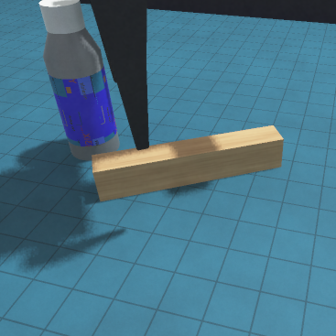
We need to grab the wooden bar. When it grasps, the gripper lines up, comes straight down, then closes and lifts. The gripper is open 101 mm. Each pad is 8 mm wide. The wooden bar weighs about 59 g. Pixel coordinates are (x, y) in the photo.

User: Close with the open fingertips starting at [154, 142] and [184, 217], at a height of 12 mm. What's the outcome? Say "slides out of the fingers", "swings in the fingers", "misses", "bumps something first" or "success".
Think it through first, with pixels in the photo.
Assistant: Way in: clear.
The fingers overlap it by 16 mm from their tips.
Width at the pads: 23 mm
Once gripped, the pads press on it head-on.
Weight: about 59 g
Center of mass: [191, 161], 22 mm horizontally from the middle of where it's gripped
The pads can hold that.
Answer: success
